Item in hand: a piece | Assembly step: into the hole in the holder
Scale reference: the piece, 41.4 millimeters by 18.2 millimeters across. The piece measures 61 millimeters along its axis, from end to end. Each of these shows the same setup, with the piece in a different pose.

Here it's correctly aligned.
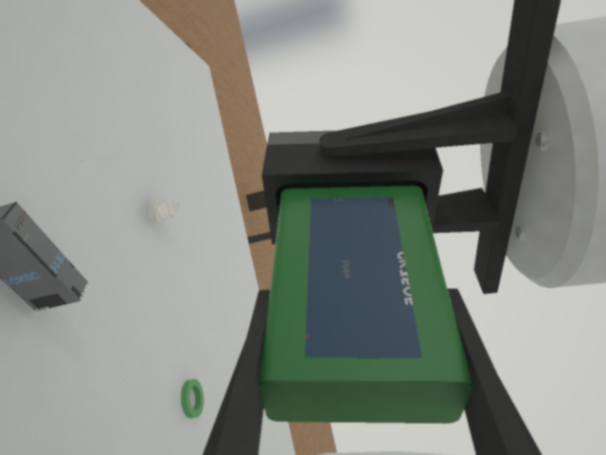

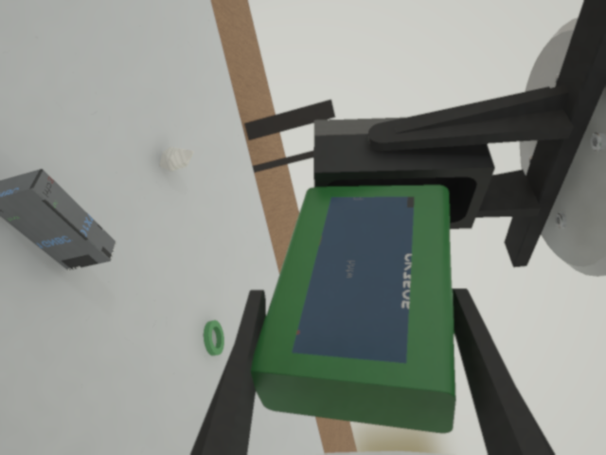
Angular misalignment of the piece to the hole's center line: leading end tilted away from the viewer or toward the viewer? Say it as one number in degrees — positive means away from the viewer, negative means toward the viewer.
10
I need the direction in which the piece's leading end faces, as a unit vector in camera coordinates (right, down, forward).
[0.21, -0.69, 0.70]
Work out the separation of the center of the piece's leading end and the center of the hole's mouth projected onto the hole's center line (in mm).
4.5 mm

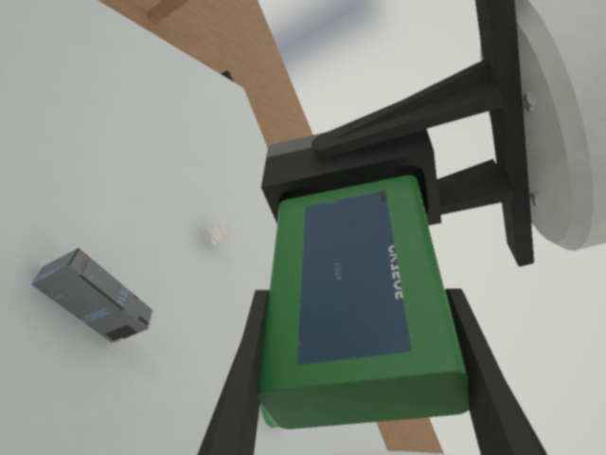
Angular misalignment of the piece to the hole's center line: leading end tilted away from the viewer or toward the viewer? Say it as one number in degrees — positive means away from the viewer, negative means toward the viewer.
0
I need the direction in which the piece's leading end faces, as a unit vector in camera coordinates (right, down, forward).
[0.04, -0.68, 0.73]
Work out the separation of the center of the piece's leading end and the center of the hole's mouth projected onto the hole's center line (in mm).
3.2 mm

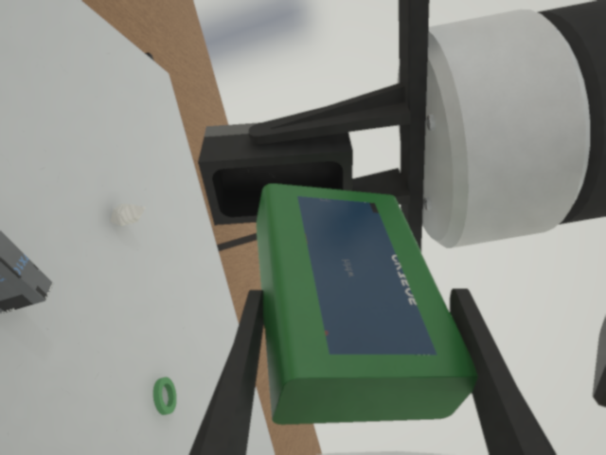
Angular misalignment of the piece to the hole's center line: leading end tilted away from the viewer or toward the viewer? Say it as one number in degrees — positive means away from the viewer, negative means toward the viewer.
0
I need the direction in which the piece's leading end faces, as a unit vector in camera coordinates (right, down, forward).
[-0.13, -0.66, 0.74]
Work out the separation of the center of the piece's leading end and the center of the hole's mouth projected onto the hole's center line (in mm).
21.2 mm

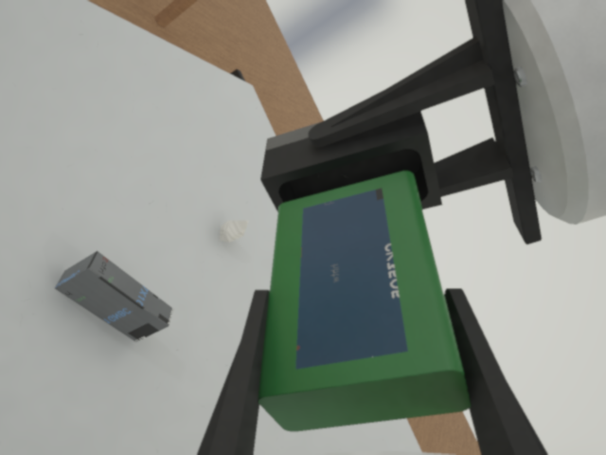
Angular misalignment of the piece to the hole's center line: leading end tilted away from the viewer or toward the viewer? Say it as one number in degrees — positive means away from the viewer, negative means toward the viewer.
0
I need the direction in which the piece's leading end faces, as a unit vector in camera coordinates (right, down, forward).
[0.03, -0.69, 0.72]
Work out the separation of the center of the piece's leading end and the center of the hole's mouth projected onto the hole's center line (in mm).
7.3 mm
